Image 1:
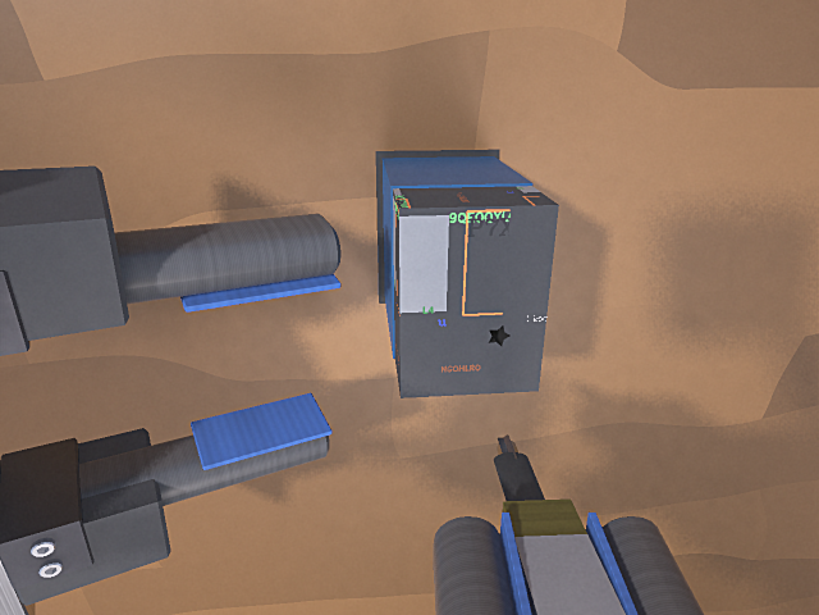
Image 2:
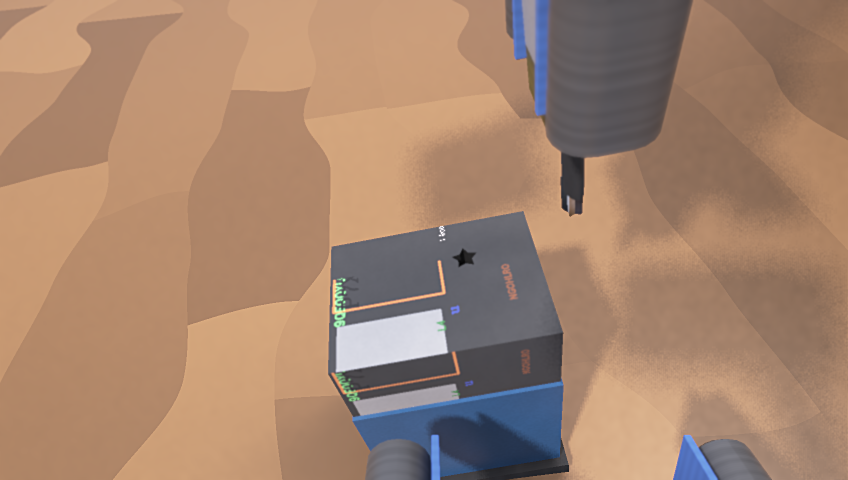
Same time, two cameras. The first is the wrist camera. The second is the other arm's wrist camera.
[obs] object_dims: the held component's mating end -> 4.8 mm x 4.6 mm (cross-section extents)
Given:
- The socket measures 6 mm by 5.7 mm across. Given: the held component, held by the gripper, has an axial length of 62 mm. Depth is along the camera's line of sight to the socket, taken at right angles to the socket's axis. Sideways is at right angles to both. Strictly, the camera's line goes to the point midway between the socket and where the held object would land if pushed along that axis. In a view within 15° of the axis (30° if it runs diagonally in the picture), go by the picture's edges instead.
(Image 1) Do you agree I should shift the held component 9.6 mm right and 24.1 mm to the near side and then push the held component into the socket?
No. Swing the held component's tail end 4.3° to the far side, pivoting on its leading end. Then make that move, and guide it straight in.
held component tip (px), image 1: [504, 441]
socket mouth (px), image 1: [498, 336]
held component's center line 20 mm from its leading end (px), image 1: [522, 492]
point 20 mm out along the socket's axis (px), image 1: [520, 377]
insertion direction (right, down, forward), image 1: [-0.09, -0.40, 0.91]
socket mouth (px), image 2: [464, 257]
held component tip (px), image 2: [573, 210]
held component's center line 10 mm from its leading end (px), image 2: [572, 179]
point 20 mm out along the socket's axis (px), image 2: [454, 196]
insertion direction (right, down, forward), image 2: [0.16, 0.67, 0.72]
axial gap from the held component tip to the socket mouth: 8.0 mm
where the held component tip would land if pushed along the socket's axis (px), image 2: [571, 234]
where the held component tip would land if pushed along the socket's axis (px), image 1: [496, 422]
